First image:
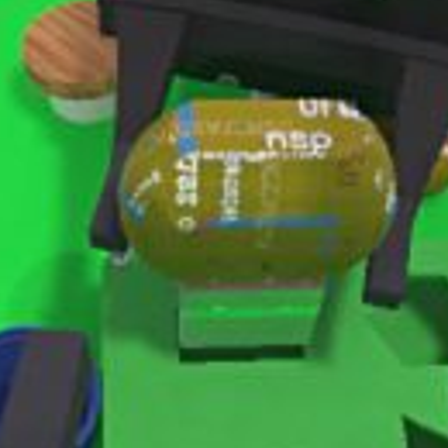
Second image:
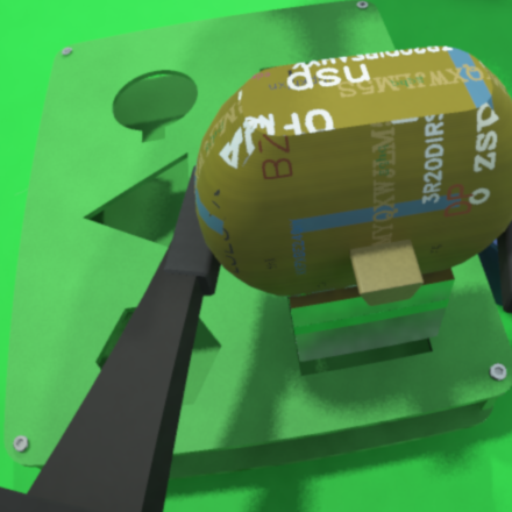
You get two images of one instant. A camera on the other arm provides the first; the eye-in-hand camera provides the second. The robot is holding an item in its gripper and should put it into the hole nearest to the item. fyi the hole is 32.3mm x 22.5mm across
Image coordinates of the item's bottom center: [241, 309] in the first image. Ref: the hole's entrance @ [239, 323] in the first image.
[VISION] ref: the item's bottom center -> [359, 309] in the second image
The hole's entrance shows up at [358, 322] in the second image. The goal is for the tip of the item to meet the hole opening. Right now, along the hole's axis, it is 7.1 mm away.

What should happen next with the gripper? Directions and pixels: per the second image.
It's lined up and straight, so push it straight in.

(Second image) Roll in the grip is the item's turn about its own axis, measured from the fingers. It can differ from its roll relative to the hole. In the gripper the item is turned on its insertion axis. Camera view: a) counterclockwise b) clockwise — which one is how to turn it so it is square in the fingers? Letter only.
b

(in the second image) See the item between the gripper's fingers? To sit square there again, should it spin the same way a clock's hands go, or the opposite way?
It should spin the same way as a clock's hands, by 15.2°.

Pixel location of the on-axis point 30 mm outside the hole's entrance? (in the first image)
[248, 259]

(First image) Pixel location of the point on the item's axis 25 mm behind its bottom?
[249, 255]

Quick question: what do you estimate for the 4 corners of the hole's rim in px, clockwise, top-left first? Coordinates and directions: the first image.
[175, 288], [295, 284], [304, 359], [179, 363]

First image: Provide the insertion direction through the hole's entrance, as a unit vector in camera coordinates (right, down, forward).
[-0.04, 0.43, 0.90]

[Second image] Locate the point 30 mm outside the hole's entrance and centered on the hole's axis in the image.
[362, 258]

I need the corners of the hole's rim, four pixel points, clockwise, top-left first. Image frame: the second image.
[287, 294], [410, 273], [432, 351], [301, 376]

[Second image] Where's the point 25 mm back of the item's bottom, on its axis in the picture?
[362, 253]

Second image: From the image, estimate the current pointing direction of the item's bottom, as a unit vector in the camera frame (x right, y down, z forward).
[0.03, 0.60, 0.80]

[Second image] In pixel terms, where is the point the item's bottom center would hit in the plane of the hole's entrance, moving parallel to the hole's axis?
[358, 322]

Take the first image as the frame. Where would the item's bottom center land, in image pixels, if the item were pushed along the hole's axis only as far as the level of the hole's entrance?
[239, 323]

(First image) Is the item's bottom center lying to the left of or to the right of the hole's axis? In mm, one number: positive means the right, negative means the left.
0.0
